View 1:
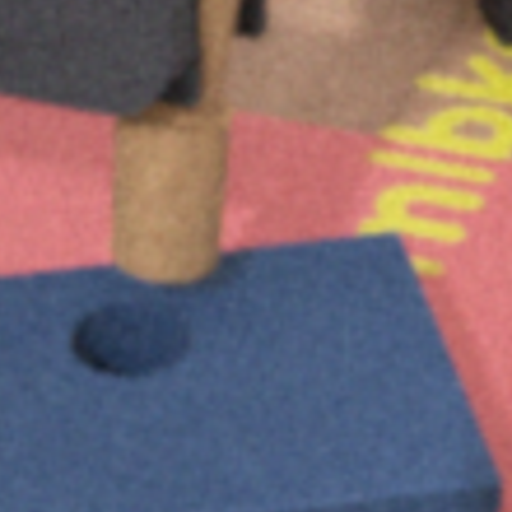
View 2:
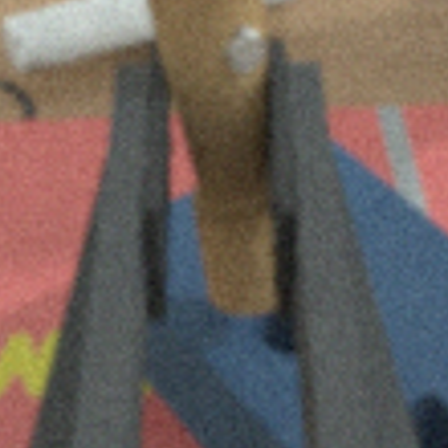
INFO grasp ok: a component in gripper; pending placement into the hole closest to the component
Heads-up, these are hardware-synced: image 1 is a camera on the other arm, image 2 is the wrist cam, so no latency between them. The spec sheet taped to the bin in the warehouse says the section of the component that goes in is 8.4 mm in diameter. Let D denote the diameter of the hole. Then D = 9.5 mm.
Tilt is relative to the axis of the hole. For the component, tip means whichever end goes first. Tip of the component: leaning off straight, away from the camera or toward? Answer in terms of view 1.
Toward
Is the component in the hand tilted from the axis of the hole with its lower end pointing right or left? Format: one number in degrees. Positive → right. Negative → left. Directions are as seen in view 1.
-6
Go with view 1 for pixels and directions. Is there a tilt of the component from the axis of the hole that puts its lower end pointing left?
yes
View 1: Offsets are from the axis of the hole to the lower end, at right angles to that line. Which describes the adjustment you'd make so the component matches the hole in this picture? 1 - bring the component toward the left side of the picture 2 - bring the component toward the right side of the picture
1
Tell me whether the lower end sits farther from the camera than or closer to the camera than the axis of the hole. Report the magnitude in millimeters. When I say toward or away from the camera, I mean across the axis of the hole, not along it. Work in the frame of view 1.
4.2 mm farther
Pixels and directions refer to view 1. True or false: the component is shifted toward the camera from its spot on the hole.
False
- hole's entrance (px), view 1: [132, 338]
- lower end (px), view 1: [165, 256]
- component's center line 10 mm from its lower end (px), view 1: [172, 132]
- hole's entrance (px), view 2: [300, 321]
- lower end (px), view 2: [249, 288]
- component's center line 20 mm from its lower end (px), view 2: [224, 124]
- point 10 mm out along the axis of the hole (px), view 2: [302, 249]
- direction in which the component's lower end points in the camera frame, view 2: [0.15, 0.84, 0.51]
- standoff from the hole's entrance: 4.3 mm
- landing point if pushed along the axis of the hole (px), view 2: [249, 318]
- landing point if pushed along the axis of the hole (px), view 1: [168, 303]
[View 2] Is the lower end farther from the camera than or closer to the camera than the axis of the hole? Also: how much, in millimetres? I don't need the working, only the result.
0.2 mm farther
